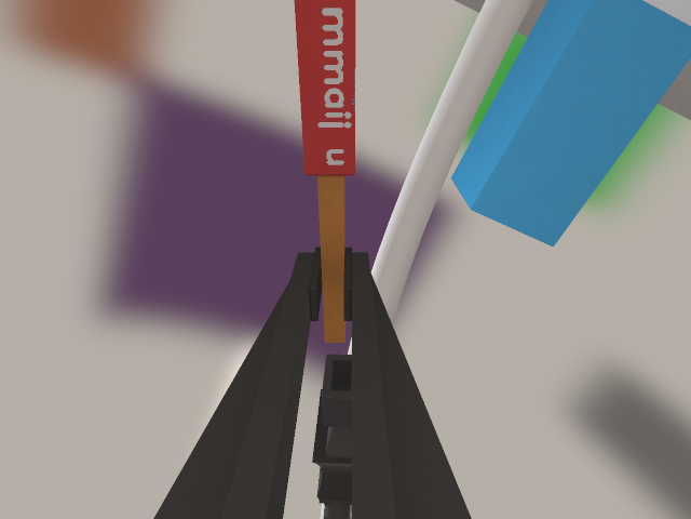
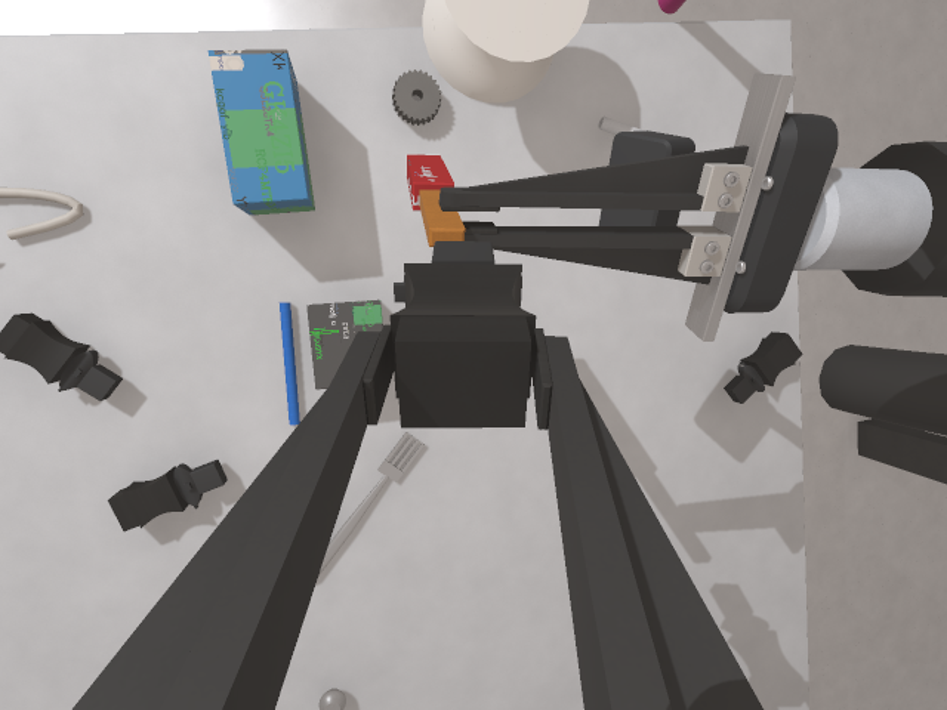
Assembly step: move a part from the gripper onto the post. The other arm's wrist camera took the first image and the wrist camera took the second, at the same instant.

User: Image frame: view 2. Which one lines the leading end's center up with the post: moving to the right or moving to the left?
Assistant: left
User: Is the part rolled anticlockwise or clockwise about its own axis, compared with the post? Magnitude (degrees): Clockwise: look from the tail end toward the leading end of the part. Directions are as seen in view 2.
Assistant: anticlockwise, 2 degrees
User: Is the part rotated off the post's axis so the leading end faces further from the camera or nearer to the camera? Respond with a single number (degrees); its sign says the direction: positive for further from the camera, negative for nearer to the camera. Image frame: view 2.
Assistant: 2
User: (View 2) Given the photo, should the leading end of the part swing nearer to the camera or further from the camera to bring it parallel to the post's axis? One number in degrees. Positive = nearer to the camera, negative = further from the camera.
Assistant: 2
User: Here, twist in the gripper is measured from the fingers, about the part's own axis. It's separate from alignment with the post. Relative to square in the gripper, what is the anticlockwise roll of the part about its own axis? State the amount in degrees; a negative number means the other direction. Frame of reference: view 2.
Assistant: 0
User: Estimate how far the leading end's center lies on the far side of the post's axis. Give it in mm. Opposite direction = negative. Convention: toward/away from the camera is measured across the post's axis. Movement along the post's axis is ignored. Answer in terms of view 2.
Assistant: 3
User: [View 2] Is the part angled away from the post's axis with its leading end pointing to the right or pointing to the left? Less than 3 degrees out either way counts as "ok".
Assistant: right
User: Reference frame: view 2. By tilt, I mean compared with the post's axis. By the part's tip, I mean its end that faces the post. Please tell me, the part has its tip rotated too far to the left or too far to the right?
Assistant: Too far to the right.
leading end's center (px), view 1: (341, 374)
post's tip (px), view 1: (335, 332)
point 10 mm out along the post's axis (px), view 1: (336, 355)
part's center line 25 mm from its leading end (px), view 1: (343, 415)
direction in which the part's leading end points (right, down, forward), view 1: [0.00, -0.80, -0.61]
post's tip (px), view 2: (447, 238)
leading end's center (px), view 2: (463, 260)
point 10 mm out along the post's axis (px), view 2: (450, 248)
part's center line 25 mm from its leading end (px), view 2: (463, 292)
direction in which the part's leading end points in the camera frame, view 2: [-0.03, -0.50, 0.87]
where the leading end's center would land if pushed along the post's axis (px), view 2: (457, 243)
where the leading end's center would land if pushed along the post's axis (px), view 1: (341, 339)
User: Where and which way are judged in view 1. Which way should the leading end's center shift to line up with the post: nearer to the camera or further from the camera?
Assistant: further
